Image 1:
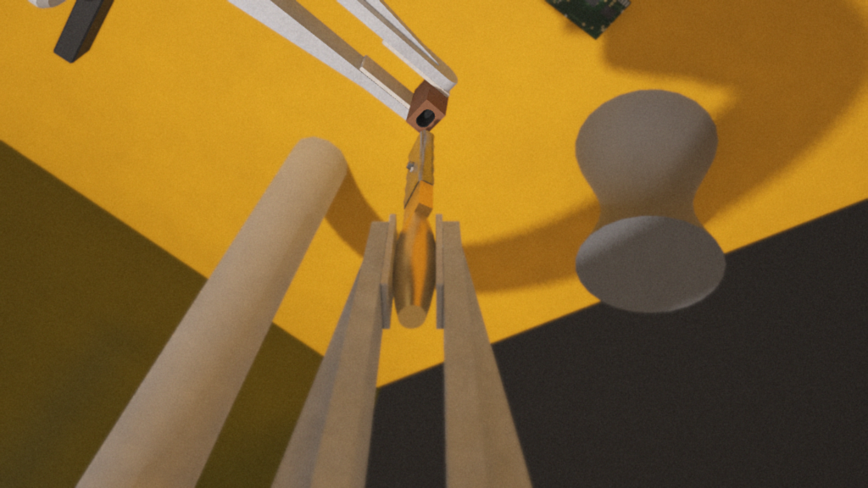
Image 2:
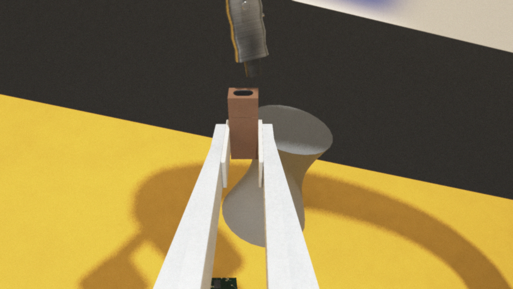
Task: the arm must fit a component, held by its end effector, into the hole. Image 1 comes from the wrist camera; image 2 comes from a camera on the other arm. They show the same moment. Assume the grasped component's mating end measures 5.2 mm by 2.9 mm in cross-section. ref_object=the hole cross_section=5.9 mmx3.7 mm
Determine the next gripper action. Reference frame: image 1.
Swing the component's back end 3° left and 7° farther from the camera, pivoting on its leading end. Twist it 15° clockwise, as seen from its back end. Move the component 4.3 mm closer to the camera. Then guide it straight in.
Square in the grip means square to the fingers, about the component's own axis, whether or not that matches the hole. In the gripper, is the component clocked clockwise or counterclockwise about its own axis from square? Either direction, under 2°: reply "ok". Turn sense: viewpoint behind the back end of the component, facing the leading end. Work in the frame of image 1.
clockwise
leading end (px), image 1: [421, 139]
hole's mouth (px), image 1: [425, 118]
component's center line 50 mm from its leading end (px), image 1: [417, 221]
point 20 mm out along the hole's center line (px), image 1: [418, 151]
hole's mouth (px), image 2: [243, 92]
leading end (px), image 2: [254, 74]
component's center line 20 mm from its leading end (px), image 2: [244, 9]
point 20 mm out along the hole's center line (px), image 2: [241, 29]
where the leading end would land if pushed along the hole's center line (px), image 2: [254, 89]
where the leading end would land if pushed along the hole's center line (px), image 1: [423, 131]
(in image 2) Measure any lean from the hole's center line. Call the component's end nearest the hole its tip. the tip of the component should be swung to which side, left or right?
left
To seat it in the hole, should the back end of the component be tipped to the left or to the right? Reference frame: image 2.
right
